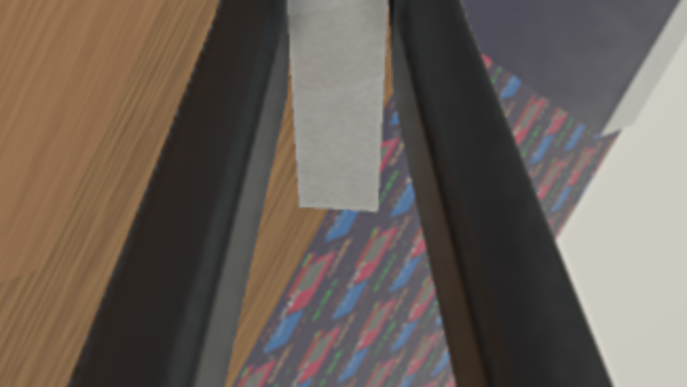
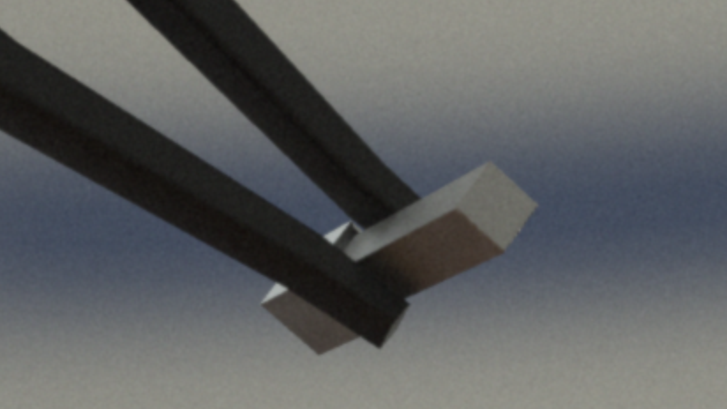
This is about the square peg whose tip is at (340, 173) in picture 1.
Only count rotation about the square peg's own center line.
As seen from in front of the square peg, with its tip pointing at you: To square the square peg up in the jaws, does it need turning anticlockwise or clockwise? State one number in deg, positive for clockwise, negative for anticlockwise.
4
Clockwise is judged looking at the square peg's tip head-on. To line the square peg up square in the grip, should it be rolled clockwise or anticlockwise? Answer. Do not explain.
Clockwise
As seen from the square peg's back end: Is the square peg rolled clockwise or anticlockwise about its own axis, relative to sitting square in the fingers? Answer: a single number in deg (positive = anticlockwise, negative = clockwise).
-4
